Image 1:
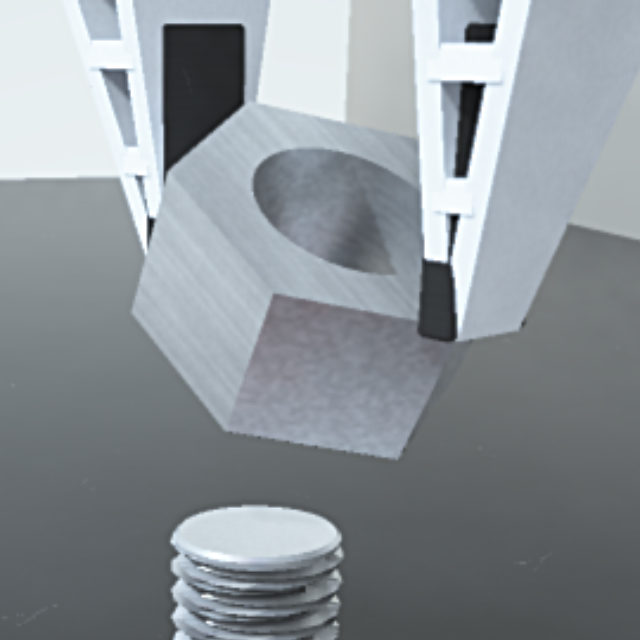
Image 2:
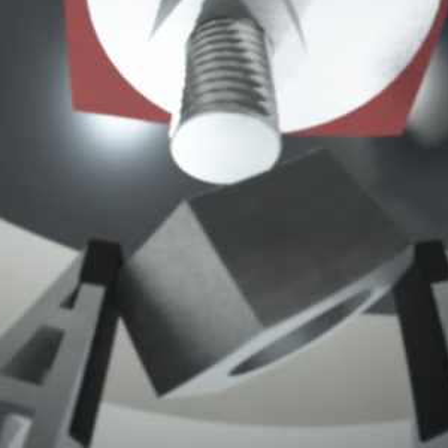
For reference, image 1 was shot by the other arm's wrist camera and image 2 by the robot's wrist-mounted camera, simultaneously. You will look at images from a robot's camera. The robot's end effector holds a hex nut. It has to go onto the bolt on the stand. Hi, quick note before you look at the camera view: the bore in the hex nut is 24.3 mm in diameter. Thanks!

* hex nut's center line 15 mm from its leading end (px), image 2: [285, 309]
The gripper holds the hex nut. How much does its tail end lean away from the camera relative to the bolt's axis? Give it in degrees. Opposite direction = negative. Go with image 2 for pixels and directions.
7
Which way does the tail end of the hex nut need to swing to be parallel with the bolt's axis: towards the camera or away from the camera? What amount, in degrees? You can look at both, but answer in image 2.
7° towards
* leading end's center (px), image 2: [237, 238]
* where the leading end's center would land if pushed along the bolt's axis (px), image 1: [292, 528]
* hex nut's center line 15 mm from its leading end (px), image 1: [335, 247]
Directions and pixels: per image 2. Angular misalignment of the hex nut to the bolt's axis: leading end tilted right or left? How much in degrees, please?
29° left
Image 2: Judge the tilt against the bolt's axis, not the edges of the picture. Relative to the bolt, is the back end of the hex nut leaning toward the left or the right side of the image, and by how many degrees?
Toward the right side, 29 degrees
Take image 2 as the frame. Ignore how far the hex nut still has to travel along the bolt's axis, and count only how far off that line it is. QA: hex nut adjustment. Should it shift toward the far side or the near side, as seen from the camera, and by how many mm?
Far side, 4.1 mm
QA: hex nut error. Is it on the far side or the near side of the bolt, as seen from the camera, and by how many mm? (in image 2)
Near side, 4.1 mm
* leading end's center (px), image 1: [298, 345]
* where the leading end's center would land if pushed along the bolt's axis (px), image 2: [239, 137]
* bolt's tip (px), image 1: [257, 530]
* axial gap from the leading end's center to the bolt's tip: 24.9 mm
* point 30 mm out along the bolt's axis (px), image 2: [219, 275]
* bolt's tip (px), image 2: [225, 150]
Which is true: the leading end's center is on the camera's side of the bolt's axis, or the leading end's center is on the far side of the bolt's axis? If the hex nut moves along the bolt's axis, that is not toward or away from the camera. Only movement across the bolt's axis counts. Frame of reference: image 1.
far side
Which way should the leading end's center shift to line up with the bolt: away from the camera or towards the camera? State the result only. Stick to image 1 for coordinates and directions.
towards
